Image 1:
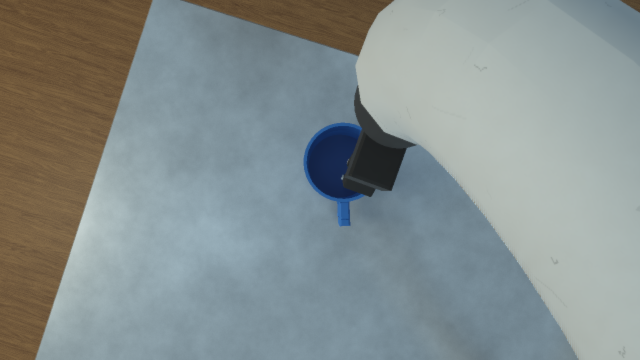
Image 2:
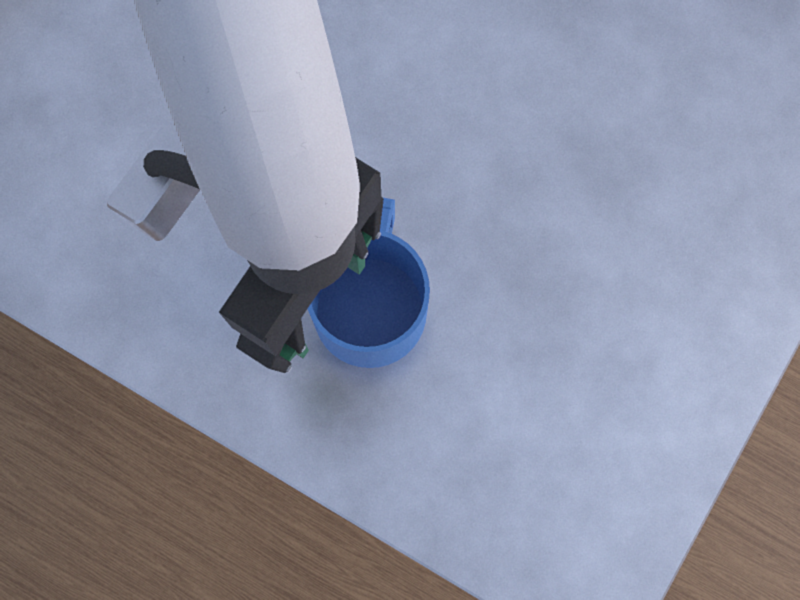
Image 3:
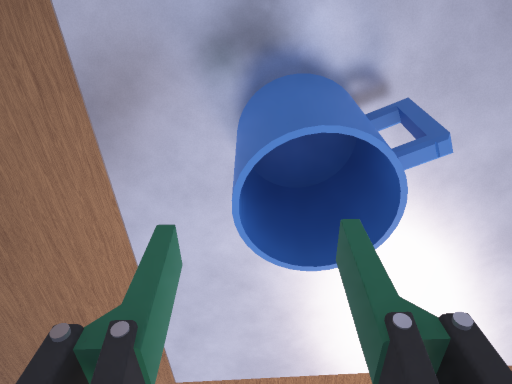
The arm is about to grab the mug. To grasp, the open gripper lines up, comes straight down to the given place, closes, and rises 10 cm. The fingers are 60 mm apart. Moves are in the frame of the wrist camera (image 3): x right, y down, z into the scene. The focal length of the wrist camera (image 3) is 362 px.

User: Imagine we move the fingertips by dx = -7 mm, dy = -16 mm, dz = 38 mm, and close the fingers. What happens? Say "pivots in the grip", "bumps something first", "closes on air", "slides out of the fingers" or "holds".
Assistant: closes on air

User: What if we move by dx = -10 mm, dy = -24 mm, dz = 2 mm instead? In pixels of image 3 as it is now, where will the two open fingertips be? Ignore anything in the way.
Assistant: (154, 183) and (310, 178)

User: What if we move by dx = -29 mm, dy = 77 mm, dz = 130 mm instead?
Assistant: (176, 323) and (258, 321)
